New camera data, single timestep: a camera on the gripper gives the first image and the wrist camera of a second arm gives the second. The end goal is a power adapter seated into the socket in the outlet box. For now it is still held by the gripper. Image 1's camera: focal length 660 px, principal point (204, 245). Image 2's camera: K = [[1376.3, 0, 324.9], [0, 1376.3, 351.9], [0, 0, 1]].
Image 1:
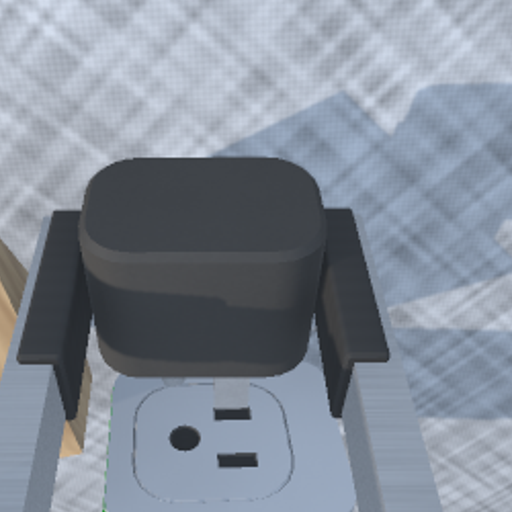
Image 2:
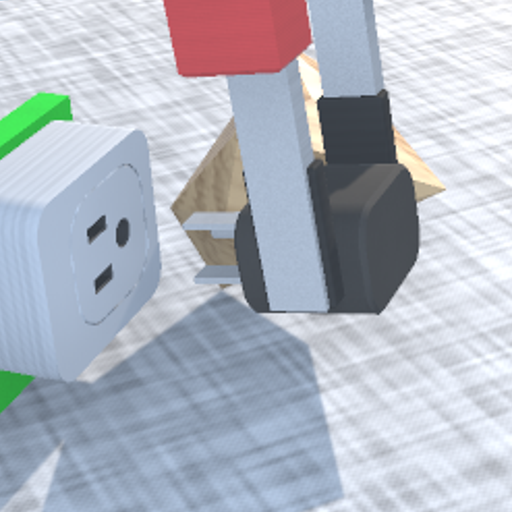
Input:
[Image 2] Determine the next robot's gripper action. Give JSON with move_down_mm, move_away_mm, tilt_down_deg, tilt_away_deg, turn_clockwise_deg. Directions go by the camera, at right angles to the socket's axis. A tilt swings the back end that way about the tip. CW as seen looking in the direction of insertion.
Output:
{"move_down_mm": 4.2, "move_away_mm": -0.1, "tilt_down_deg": 8, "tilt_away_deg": 3, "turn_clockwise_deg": -3}
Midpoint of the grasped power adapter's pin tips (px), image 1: (203, 378)
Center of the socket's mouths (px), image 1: (211, 436)
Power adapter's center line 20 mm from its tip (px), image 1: (203, 310)
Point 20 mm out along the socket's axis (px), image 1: (213, 372)
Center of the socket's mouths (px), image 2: (111, 244)
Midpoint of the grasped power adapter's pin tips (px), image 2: (202, 238)
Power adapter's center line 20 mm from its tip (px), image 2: (285, 238)
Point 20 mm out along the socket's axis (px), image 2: (190, 255)
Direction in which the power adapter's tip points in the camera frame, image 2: [-0.93, -0.02, 0.37]
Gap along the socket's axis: 22 mm
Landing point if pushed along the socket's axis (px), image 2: (113, 225)
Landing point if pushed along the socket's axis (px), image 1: (202, 450)
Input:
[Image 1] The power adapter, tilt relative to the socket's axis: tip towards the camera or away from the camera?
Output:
Away
